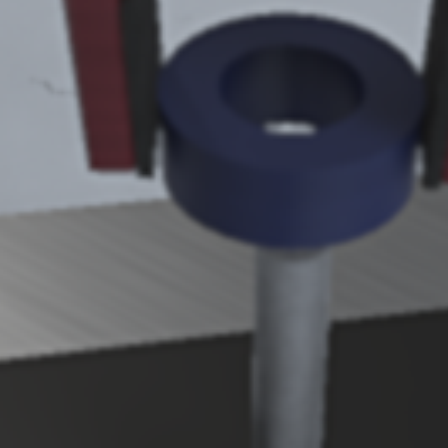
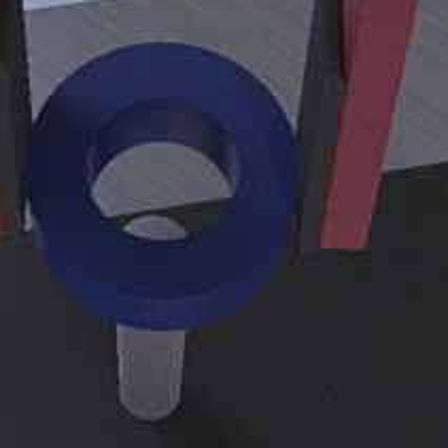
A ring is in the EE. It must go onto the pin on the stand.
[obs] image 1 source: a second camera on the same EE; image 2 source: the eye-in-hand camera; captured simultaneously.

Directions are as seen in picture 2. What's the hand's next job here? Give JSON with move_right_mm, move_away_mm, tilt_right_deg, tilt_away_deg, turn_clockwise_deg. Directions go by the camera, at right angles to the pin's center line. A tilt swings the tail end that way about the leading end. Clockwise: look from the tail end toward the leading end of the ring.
{"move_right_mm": -0.7, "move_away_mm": -0.8, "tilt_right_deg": 0, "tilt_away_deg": 0, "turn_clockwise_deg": 0}
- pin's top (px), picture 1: [294, 235]
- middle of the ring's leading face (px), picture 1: [289, 168]
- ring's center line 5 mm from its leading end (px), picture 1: [290, 120]
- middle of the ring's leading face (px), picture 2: [161, 208]
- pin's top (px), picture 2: [153, 252]
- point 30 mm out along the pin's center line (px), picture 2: [156, 103]
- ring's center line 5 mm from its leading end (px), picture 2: [162, 185]
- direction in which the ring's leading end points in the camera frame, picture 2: [-0.04, 0.23, 0.97]
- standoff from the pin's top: 8 mm
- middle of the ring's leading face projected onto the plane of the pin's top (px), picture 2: [160, 244]
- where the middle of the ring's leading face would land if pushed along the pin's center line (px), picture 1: [286, 241]
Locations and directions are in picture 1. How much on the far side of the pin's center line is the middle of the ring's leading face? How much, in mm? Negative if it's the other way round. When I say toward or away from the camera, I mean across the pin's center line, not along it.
-1
